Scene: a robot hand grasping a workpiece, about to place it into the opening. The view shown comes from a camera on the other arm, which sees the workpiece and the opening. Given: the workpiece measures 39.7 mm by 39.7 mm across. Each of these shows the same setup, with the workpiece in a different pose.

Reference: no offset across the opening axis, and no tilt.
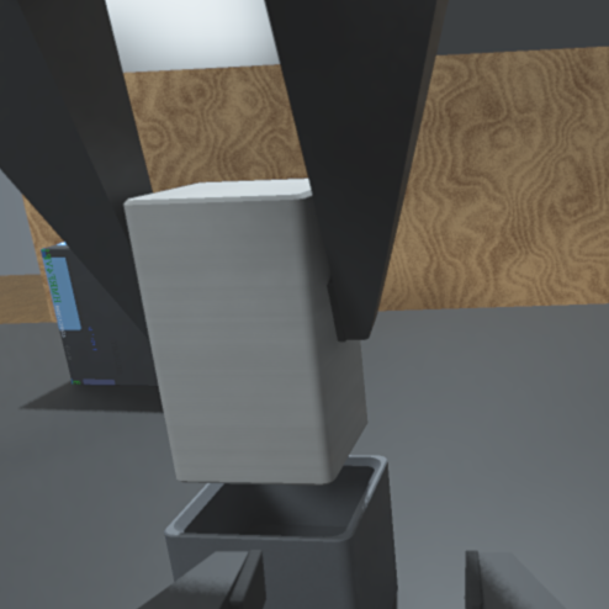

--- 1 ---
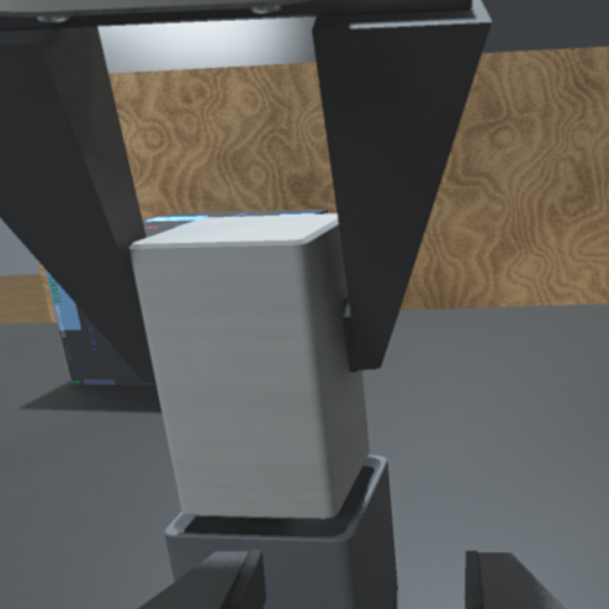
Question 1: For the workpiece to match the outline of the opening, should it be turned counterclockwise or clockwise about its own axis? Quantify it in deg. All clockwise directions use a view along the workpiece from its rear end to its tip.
0 deg

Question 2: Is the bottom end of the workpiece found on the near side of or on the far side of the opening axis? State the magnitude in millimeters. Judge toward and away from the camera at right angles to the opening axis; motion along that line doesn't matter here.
Near side, 0.3 mm

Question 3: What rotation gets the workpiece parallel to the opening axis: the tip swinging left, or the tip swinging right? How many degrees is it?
0 deg
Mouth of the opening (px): (284, 491)
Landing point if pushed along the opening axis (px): (283, 492)
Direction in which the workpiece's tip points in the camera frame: [0.05, 0.93, 0.37]
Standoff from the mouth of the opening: 3.1 mm

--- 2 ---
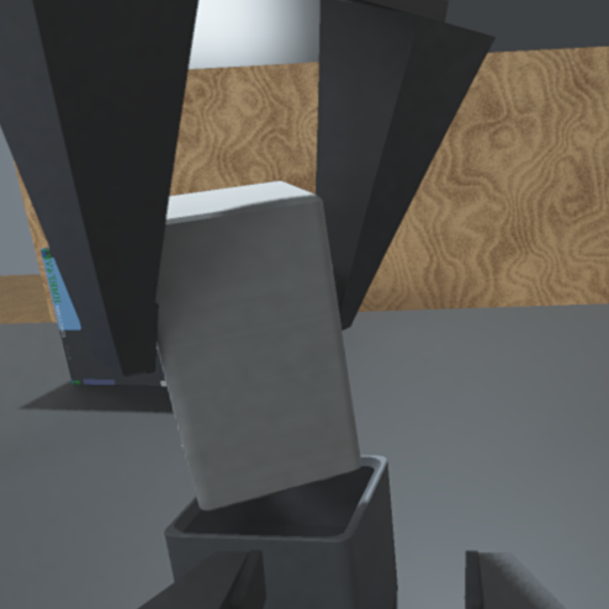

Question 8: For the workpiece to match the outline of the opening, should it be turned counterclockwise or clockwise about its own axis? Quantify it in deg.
Clockwise, 31 deg

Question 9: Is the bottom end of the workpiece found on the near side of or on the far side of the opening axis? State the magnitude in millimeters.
Near side, 0.5 mm

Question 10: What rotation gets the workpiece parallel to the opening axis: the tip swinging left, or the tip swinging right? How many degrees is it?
Left, 3 deg
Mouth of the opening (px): (284, 491)
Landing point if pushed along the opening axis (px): (274, 493)
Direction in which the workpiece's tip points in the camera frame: [0.09, 0.91, 0.40]
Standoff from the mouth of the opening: 10.0 mm

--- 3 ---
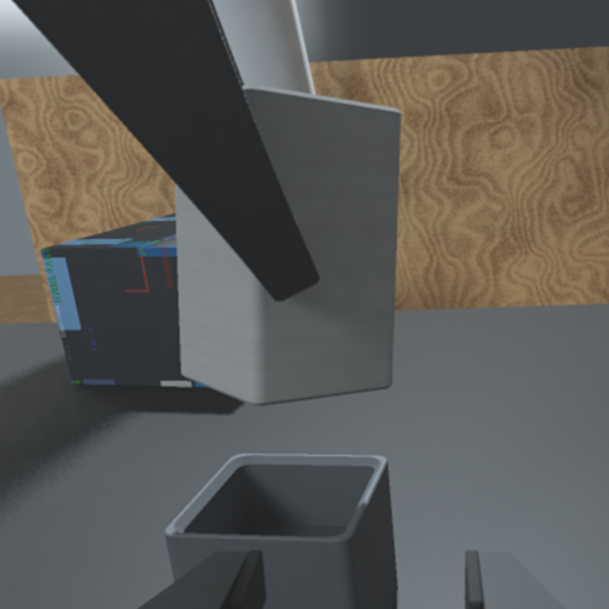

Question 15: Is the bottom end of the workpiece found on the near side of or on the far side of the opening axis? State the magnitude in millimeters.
Far side, 0.3 mm

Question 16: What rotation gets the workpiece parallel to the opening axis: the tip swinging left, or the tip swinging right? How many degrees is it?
Right, 7 deg
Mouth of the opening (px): (284, 491)
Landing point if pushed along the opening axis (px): (300, 488)
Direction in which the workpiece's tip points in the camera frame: [-0.05, 0.97, 0.24]
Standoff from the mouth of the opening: 30.3 mm

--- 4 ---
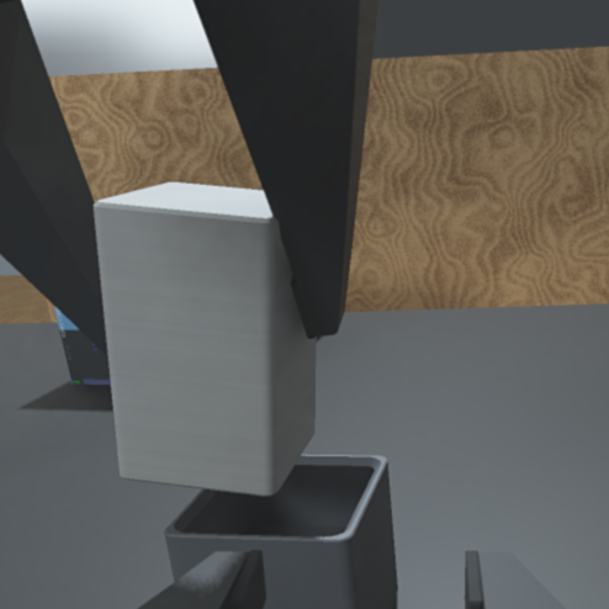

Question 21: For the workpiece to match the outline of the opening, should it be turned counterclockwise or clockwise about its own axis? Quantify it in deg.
Clockwise, 2 deg

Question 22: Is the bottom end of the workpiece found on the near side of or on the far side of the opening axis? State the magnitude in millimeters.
Far side, 7.0 mm

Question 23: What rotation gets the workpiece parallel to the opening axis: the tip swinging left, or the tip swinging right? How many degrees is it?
Right, 6 deg
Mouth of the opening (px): (284, 491)
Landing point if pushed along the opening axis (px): (230, 489)
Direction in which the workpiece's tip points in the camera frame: [-0.08, 0.92, 0.39]
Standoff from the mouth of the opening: 10.3 mm

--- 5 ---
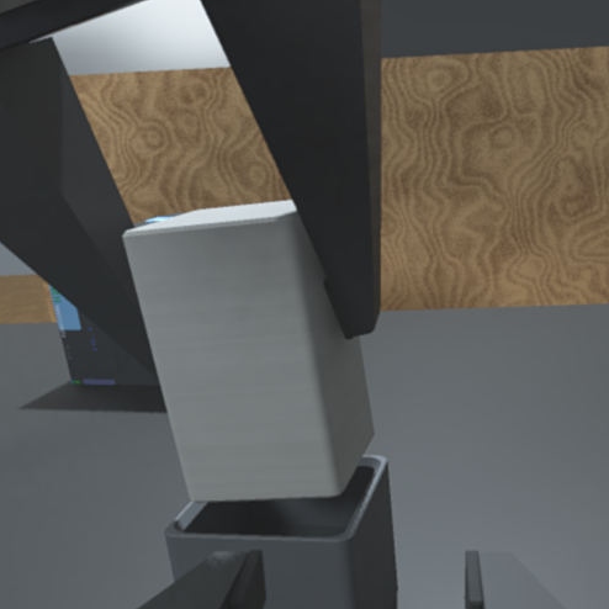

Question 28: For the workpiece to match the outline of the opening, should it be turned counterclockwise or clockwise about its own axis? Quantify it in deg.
0 deg

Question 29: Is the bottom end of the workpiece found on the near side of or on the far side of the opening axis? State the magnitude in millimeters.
Far side, 1.5 mm

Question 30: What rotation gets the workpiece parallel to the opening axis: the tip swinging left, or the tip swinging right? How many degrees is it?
Left, 4 deg
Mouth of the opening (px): (284, 491)
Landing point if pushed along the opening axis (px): (291, 487)
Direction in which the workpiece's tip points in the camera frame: [0.11, 0.93, 0.35]
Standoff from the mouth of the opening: 6.3 mm

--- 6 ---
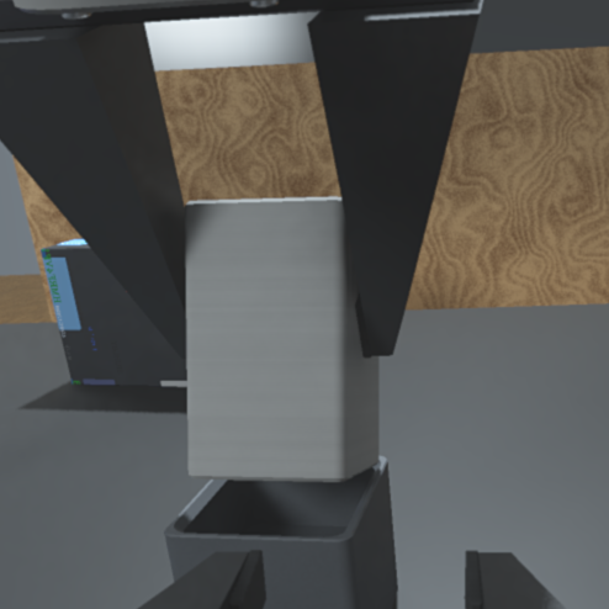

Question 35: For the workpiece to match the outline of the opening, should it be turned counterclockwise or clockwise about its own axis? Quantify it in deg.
Clockwise, 1 deg

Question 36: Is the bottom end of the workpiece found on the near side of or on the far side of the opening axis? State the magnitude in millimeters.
Near side, 1.6 mm

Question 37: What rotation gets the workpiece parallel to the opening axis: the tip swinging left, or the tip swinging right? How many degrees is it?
Right, 7 deg
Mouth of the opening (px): (284, 491)
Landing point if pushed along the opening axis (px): (293, 492)
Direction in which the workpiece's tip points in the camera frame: [0.00, 1.00, 0.04]
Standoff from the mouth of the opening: 6.5 mm

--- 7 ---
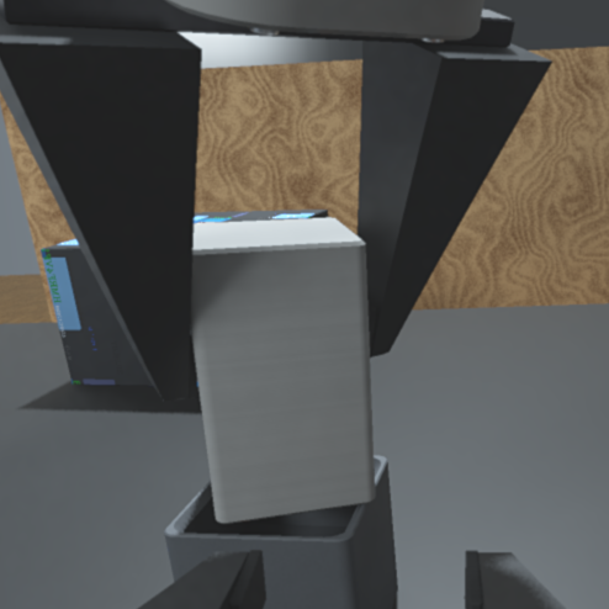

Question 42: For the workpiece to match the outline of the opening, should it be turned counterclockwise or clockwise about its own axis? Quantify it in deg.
Clockwise, 25 deg

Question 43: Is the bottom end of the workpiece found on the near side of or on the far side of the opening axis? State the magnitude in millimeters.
Far side, 3.7 mm

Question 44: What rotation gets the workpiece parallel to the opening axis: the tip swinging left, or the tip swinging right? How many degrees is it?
Right, 2 deg
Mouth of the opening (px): (284, 491)
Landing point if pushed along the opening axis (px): (290, 484)
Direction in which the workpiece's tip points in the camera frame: [0.00, 0.93, 0.38]
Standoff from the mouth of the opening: 1.3 mm
